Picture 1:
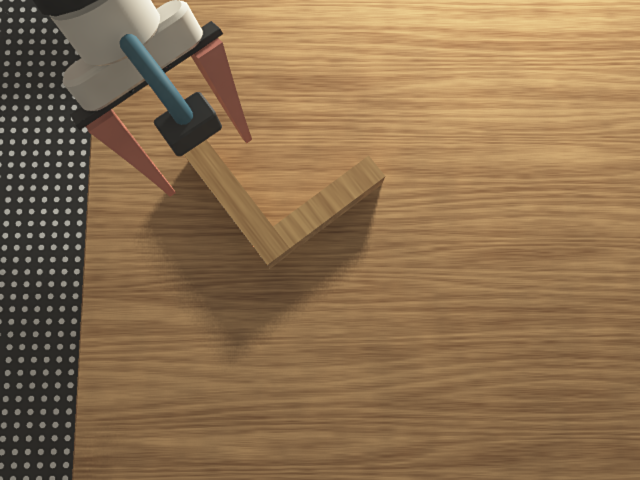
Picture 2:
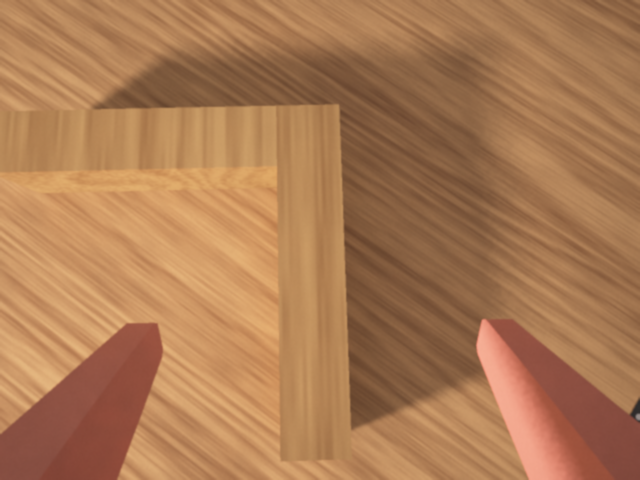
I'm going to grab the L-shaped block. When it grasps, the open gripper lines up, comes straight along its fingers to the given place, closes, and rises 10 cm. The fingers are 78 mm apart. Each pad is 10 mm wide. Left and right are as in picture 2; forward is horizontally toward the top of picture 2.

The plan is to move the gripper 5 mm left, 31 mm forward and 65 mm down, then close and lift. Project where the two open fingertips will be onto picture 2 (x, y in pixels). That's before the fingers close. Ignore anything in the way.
[210, 246] and [400, 244]

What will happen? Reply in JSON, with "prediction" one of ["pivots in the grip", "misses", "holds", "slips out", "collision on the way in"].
{"prediction": "misses"}

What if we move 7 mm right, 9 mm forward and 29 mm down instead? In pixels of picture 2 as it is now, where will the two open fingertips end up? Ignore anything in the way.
[219, 300] and [464, 298]

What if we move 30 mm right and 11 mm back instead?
[284, 384] and [606, 380]
